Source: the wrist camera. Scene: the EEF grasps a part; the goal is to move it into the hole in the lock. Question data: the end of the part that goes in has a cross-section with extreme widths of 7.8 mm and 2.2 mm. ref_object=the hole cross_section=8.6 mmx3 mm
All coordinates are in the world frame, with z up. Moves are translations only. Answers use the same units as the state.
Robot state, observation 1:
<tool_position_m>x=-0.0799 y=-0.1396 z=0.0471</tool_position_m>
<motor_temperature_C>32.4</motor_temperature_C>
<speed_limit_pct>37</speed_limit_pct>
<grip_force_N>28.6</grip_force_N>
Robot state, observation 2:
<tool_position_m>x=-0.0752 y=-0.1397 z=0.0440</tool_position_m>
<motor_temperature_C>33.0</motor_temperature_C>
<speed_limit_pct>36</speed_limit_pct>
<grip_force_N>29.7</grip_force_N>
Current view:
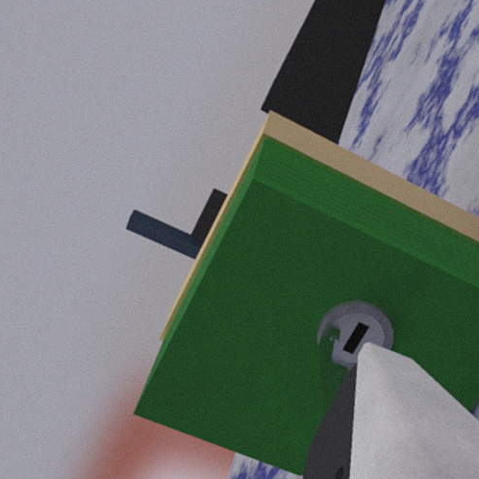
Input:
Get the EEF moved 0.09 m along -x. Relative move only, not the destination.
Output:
x=-0.0900 y=0.0000 z=0.0000

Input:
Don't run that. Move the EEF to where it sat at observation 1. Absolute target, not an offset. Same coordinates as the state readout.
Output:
x=-0.0799 y=-0.1396 z=0.0471
